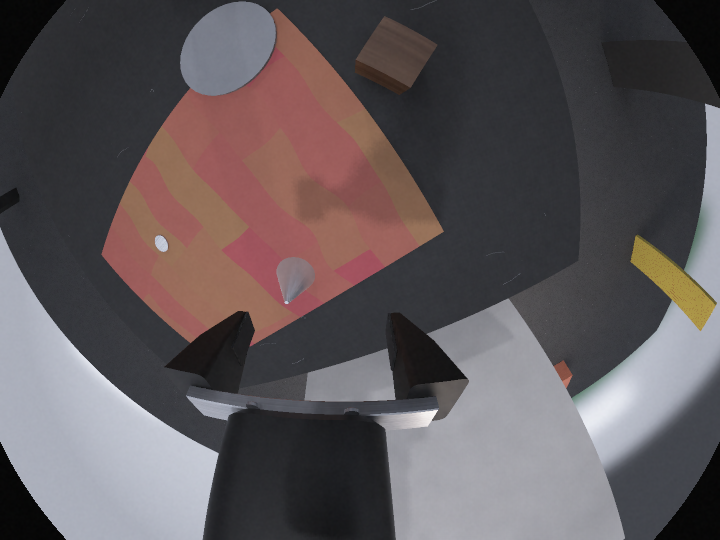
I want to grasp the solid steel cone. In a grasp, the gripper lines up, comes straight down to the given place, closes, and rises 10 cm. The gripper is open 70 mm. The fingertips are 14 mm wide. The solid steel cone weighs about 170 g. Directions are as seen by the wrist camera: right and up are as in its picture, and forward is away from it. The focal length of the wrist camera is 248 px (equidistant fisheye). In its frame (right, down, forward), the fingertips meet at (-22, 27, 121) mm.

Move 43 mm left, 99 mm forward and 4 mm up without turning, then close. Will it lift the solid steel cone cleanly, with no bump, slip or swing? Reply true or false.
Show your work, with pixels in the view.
Open fingertips: (254, 294) and (326, 295)
Their height above the table: 34 mm
Way in: clear.
The fingers overlap it by 11 mm from their tips.
Width at the pads: 12 mm
Once gripped, the pads press on it about 20° from head-on.
Weight: about 170 g
Center of mass: (293, 281), 0 mm horizontally from the middle of where it's gripped
The pads can hold that.
Answer: true

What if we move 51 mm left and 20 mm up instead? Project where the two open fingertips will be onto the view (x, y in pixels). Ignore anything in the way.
(179, 281) and (286, 283)

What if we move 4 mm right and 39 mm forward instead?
(281, 310) and (386, 310)

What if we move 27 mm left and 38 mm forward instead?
(239, 308) and (338, 310)

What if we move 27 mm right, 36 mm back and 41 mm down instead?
(288, 434) and (454, 427)
